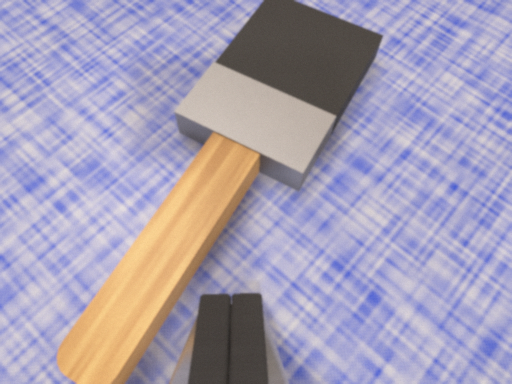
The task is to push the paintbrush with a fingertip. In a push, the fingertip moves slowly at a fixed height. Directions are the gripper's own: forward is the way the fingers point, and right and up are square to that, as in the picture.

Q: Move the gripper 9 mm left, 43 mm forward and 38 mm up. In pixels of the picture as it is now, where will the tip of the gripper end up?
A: (206, 144)

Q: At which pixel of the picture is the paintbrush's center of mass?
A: (247, 135)

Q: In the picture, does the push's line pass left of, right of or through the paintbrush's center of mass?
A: Left of it

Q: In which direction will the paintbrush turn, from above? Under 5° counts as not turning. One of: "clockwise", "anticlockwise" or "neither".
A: clockwise
